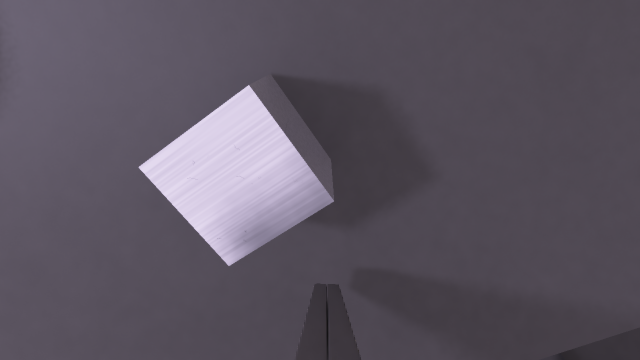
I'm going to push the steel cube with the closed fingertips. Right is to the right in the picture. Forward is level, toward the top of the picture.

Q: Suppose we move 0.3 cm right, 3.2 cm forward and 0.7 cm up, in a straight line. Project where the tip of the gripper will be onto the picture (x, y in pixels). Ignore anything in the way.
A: (334, 232)

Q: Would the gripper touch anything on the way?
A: No
